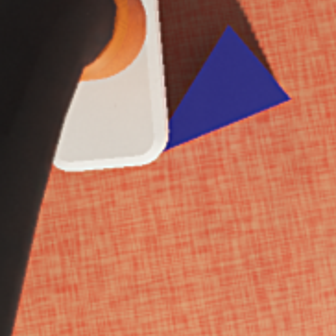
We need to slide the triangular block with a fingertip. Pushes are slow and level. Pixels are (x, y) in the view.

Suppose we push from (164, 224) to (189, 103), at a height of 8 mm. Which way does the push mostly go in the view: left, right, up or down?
up

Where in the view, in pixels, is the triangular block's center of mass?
(222, 92)

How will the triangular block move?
It slides, and turns clockwise by about 50° (seen from above).
